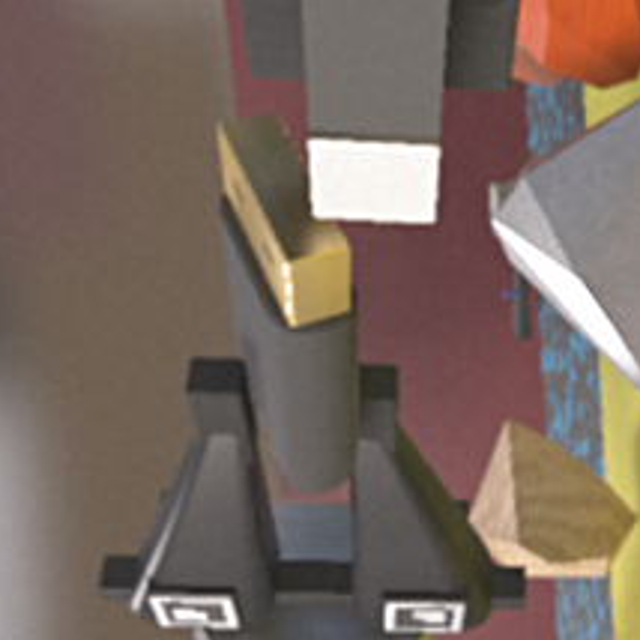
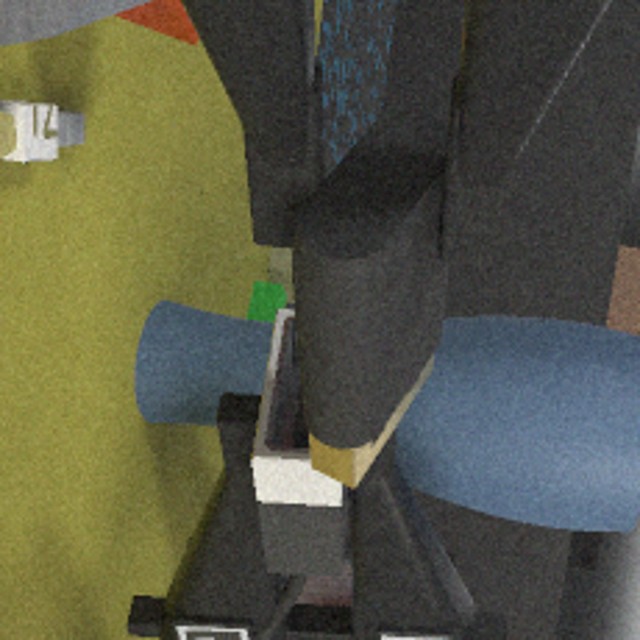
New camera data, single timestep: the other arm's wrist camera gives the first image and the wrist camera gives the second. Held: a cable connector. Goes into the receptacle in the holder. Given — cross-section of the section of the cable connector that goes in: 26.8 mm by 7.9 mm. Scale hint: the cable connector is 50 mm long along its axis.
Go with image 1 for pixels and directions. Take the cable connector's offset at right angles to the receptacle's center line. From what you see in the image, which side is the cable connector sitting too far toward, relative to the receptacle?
The left
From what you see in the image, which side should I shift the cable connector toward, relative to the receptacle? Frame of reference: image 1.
The right
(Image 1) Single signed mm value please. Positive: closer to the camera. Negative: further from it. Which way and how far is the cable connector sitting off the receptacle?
7.2
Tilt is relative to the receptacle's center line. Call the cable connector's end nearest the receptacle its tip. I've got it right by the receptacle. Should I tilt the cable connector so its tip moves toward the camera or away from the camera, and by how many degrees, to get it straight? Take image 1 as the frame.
Tip toward the camera, 4°
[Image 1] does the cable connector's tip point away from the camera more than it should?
yes
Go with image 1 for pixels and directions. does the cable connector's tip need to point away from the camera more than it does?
no
